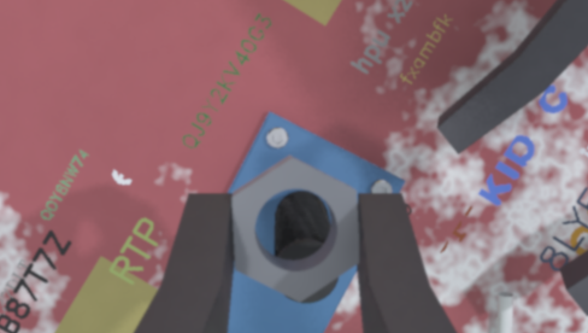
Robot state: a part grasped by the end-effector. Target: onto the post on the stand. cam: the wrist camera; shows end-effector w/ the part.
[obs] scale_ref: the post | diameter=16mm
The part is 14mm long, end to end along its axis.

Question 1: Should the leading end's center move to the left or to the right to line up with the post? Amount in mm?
2.3 mm right
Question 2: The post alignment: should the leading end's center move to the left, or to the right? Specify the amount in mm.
2.3 mm right
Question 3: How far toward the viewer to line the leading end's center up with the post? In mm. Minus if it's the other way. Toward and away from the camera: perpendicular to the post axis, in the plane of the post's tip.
-14.6
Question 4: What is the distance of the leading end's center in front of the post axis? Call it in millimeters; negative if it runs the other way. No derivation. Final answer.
14.6
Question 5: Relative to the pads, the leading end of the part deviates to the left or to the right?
left
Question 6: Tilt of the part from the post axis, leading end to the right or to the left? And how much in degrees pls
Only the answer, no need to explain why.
3° left
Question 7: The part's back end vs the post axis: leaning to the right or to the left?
right
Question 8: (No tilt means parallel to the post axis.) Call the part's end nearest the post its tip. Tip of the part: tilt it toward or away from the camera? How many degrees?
Toward, 8°
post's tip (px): (306, 272)
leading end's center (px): (292, 222)
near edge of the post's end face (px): (304, 242)
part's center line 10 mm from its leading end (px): (295, 227)
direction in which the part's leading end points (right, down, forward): [-0.05, 0.01, 1.00]
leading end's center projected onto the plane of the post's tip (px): (292, 212)
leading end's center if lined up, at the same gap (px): (308, 284)
